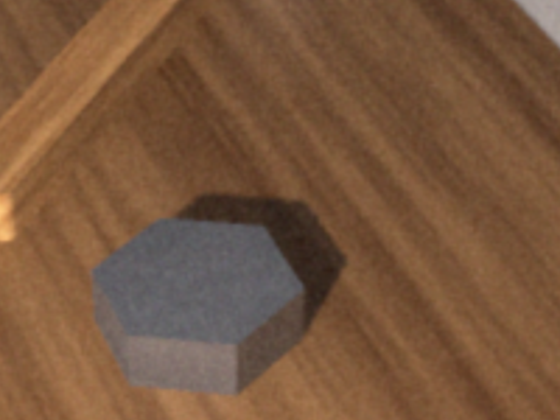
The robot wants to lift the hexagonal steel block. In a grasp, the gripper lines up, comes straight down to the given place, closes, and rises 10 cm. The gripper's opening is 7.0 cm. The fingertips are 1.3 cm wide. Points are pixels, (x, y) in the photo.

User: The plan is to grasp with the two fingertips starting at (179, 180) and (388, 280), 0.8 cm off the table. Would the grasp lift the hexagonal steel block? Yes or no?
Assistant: No
